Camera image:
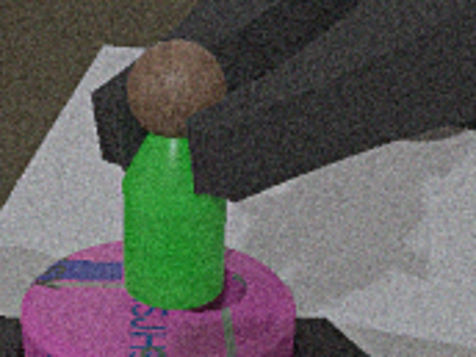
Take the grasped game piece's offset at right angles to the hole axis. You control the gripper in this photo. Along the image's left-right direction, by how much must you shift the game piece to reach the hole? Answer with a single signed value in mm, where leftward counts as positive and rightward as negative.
-5 mm
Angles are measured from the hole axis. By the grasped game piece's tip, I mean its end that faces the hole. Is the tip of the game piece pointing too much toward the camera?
No
